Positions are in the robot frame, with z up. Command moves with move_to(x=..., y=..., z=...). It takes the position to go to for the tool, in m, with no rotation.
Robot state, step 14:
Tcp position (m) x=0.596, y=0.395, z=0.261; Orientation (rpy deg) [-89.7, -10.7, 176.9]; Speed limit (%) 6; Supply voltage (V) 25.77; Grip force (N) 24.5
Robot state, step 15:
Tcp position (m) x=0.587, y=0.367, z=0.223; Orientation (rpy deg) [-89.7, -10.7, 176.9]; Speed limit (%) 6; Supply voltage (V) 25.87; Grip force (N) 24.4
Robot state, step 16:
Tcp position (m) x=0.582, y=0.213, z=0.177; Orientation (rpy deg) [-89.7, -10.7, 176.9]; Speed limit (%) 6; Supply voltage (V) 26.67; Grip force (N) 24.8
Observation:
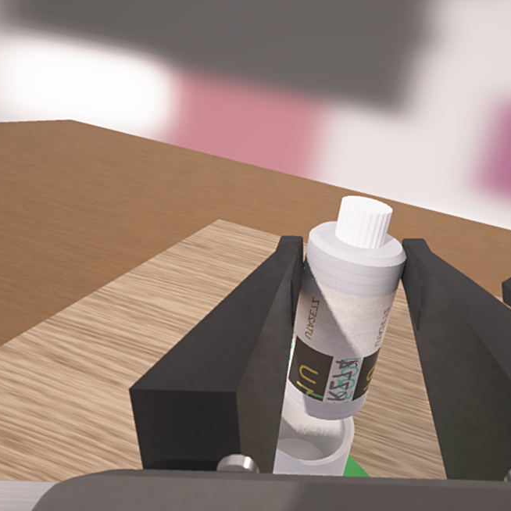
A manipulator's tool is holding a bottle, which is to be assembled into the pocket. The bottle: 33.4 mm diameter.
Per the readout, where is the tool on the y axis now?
0.213

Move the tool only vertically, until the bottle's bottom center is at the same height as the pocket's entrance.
move_to(x=0.582, y=0.213, z=0.153)

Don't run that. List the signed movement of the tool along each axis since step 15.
x=-0.005, y=-0.154, z=-0.046
